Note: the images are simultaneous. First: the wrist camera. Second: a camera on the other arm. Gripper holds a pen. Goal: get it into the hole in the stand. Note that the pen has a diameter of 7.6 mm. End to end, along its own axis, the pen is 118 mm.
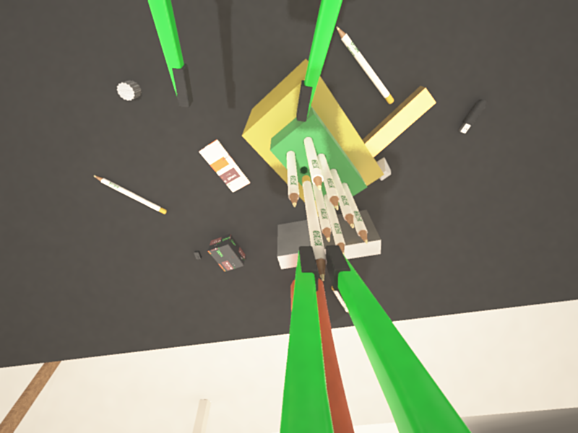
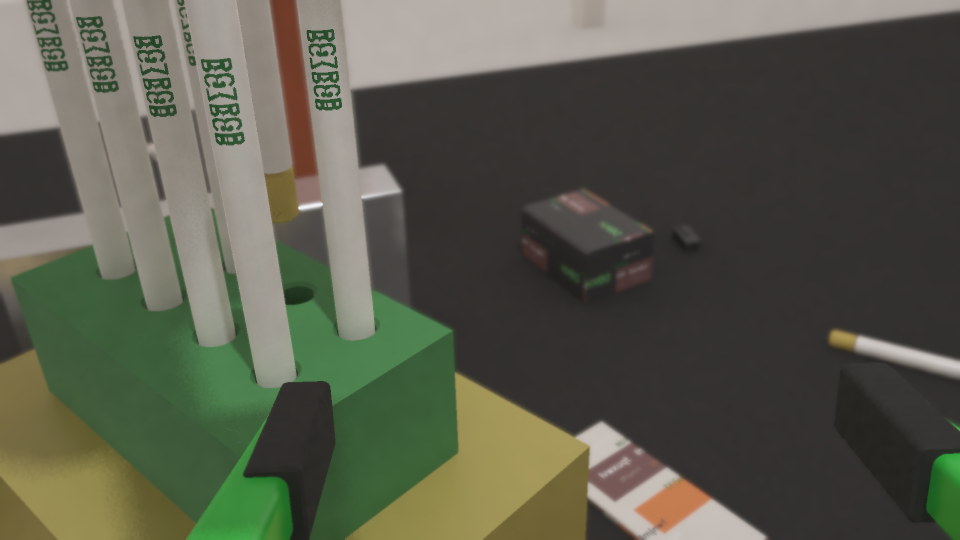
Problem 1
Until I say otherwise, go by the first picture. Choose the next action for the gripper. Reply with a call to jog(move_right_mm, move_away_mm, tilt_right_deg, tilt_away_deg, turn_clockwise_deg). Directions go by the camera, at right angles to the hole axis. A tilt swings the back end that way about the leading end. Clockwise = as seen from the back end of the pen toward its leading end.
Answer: jog(-0.6, 1.5, 0, 1, 0)
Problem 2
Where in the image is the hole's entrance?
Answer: [304, 170]
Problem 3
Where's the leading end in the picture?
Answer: [306, 178]
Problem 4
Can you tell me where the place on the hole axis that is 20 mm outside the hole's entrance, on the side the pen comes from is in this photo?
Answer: [305, 180]
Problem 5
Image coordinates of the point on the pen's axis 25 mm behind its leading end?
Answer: [308, 192]
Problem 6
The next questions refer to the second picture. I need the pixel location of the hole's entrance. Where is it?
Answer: [295, 292]
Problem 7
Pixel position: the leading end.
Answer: [281, 217]
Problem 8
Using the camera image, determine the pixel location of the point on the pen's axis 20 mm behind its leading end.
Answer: [267, 127]
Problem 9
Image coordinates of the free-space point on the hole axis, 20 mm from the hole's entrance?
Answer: [283, 212]
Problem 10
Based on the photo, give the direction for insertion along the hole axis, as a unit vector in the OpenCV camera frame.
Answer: [0.02, 0.86, 0.51]
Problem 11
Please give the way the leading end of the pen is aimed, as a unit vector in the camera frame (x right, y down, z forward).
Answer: [0.02, 0.85, 0.52]
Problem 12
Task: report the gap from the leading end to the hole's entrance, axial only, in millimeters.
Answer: 20
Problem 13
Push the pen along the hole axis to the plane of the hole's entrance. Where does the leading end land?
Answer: [293, 296]
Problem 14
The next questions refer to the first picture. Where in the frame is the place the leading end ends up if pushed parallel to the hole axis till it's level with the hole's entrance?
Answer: [304, 169]
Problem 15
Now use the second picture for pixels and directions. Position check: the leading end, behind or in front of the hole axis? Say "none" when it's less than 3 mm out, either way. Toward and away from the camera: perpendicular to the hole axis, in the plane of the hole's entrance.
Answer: none
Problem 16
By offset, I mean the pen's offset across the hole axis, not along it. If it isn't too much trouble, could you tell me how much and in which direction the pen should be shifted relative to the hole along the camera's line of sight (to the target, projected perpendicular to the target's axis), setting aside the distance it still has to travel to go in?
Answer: 1 mm away from the camera
